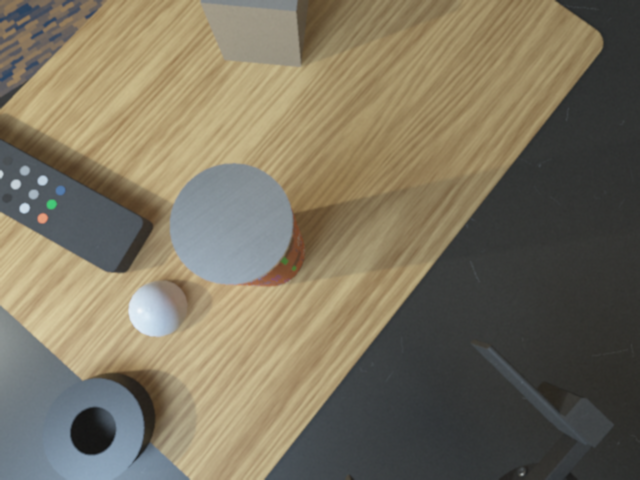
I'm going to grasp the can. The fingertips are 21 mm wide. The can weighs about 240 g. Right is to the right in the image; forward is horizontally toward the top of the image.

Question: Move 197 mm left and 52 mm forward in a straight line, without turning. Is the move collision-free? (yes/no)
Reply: no
